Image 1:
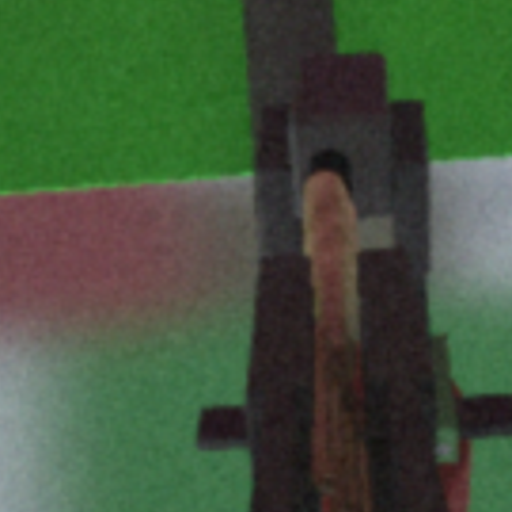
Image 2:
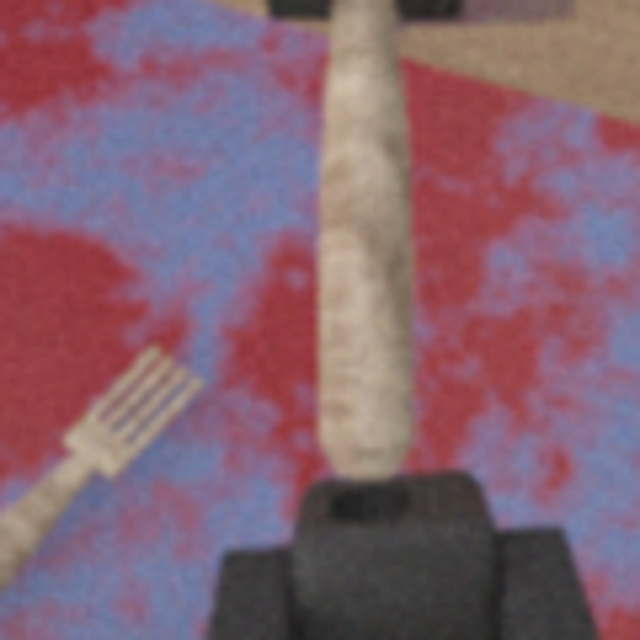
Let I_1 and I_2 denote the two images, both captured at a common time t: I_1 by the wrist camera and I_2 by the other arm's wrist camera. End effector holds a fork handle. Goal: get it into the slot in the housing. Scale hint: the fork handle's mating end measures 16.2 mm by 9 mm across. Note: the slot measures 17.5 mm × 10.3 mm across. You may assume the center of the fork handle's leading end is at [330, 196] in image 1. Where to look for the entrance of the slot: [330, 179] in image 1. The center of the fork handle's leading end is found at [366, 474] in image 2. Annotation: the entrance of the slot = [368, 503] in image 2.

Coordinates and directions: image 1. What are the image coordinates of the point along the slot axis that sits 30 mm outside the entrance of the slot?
[326, 253]

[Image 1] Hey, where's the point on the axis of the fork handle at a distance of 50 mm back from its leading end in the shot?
[335, 300]

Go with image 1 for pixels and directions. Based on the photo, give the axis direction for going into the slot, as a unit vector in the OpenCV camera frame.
[-0.03, -0.40, 0.92]

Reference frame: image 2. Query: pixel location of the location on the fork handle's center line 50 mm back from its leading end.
[364, 74]

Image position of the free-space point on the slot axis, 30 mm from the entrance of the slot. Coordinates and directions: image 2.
[353, 264]

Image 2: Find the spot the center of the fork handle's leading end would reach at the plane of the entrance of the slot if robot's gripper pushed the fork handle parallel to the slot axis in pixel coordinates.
[368, 507]

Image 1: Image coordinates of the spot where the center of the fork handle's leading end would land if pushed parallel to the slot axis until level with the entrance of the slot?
[330, 186]

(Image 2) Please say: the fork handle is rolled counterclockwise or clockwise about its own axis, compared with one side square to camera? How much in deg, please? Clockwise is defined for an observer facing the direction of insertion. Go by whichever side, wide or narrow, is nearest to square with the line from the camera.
counterclockwise, 20°

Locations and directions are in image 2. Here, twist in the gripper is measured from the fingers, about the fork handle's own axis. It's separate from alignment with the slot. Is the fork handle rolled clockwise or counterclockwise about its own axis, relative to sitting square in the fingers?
counterclockwise

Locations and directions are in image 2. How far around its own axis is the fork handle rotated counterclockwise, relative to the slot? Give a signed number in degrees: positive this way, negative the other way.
20

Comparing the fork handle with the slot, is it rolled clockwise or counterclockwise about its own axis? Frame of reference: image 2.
counterclockwise

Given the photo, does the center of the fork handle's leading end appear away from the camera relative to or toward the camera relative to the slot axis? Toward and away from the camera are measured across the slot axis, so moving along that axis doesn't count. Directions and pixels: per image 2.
toward

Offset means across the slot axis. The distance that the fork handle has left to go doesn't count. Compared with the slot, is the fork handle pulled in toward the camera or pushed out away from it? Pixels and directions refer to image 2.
Pulled in

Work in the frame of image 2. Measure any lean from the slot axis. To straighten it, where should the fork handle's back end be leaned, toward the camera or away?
It should be leaned toward the camera.

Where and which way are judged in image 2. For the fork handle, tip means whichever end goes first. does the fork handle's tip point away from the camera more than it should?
no
